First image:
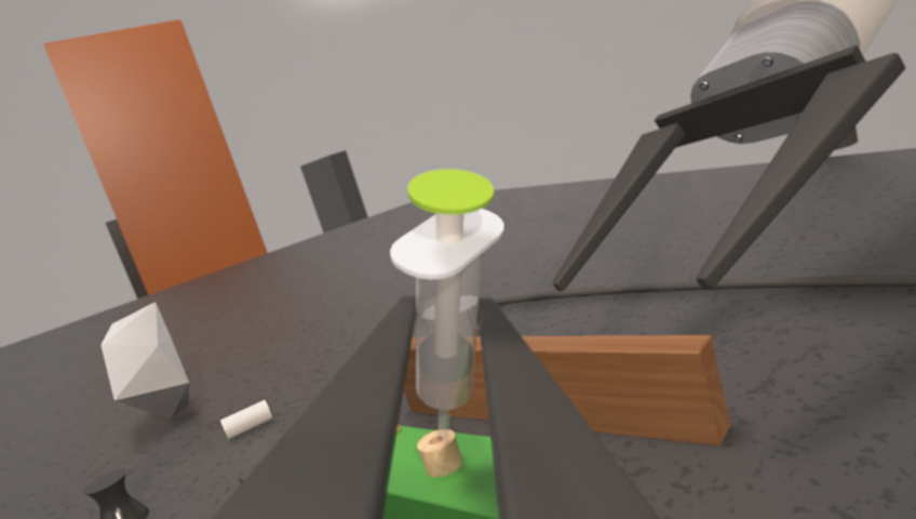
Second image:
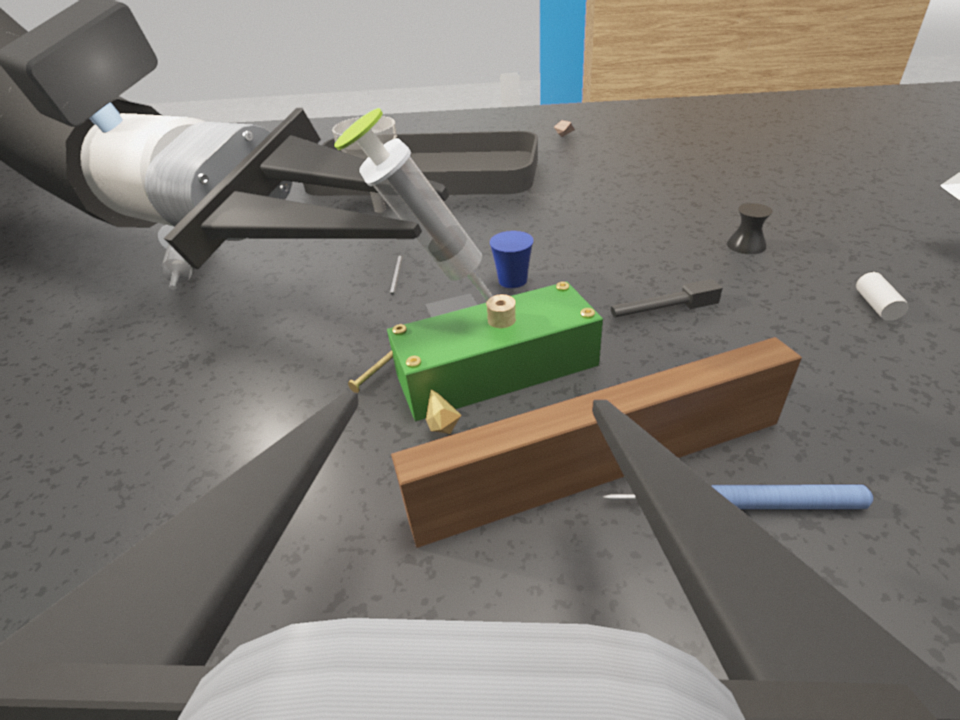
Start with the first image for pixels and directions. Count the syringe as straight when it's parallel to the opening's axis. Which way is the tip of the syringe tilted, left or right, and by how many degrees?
Left, 12.8 degrees

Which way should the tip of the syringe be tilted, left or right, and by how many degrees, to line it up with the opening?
Right, 12.8 degrees

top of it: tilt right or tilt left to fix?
left

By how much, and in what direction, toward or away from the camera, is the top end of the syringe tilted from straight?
25.9° toward the camera

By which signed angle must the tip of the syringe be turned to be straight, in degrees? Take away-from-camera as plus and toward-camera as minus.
-25.9°

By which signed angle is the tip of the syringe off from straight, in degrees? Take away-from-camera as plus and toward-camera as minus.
+25.9°

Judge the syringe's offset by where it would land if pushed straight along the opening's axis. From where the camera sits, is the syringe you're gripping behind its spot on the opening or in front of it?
In front

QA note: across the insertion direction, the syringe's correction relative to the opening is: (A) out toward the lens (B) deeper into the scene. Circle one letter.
B

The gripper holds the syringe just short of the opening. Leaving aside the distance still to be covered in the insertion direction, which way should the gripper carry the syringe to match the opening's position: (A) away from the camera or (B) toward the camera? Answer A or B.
A

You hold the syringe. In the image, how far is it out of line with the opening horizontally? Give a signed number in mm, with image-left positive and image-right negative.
-3.2 mm

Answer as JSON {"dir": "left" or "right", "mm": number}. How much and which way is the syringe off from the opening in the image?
{"dir": "right", "mm": 3.2}

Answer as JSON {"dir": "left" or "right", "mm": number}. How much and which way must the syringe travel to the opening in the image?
{"dir": "left", "mm": 3.2}
